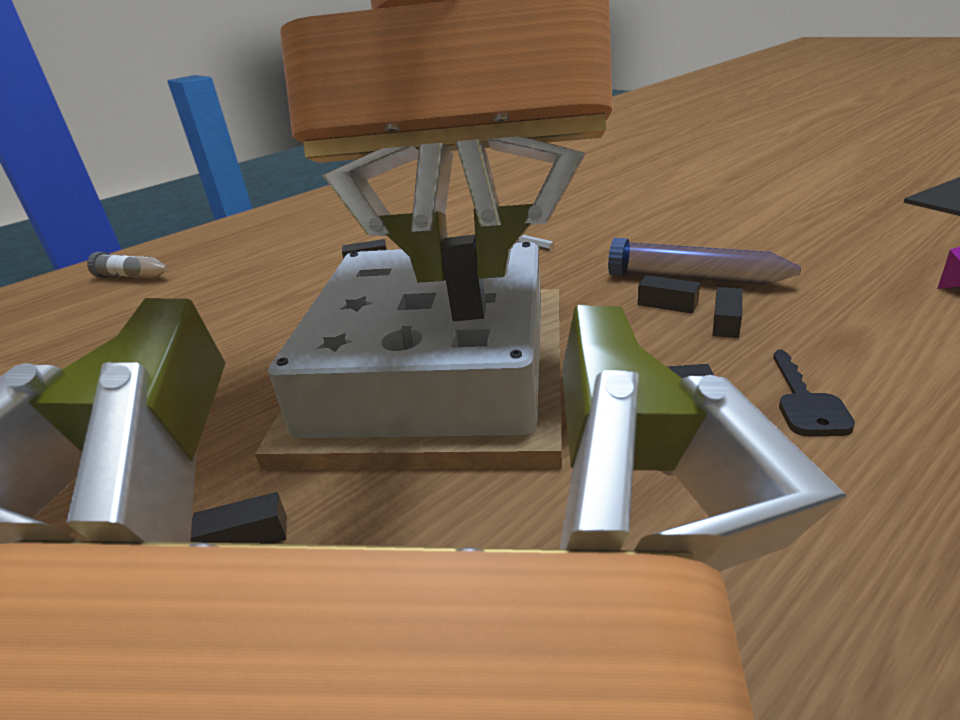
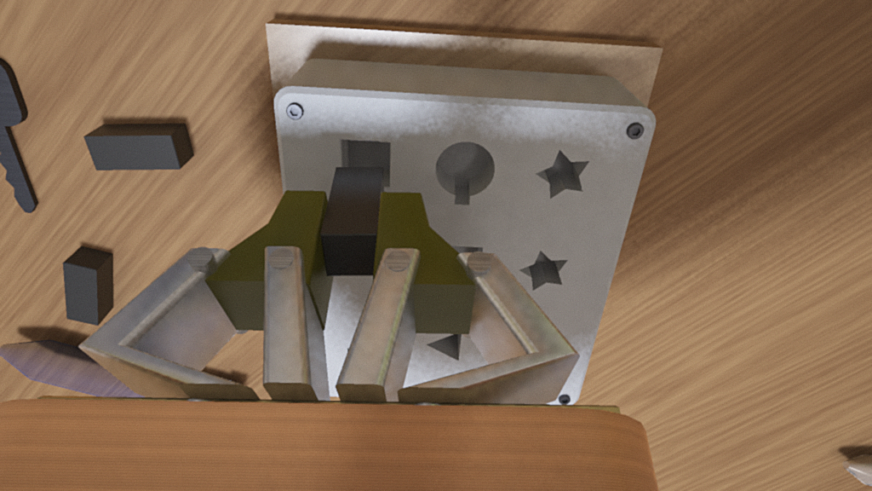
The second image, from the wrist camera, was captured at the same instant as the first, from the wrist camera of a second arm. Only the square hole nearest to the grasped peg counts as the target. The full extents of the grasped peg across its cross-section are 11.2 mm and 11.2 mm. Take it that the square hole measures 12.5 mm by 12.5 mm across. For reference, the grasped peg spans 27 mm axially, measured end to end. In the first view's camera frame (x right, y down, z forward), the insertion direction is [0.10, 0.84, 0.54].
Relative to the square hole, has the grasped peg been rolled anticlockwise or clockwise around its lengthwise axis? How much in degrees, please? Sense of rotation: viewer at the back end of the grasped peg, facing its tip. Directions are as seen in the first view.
anticlockwise, 2°
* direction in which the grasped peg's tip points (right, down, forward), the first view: [0.13, 0.89, 0.44]
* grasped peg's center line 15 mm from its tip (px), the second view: (355, 222)
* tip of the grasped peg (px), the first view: (469, 314)

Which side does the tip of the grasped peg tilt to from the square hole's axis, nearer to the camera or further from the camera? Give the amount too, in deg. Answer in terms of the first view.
nearer, 7°

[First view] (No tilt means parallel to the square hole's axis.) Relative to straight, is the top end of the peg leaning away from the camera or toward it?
It leans 7 degrees away from the camera.
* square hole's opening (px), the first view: (470, 337)
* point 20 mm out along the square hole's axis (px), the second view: (355, 199)
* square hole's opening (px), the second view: (365, 164)
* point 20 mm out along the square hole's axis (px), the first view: (464, 287)

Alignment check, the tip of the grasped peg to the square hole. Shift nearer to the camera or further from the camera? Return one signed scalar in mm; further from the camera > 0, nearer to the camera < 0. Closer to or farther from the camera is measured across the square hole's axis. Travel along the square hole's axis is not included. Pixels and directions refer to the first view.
-2

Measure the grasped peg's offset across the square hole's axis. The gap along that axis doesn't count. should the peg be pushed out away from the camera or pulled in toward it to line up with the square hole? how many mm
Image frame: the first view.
pulled in toward the camera, 2 mm
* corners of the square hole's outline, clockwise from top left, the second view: (340, 139), (390, 142), (389, 187), (342, 185)
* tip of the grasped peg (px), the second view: (361, 186)
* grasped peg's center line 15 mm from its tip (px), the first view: (463, 274)
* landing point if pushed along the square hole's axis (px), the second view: (365, 172)
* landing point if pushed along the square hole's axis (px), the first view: (472, 333)
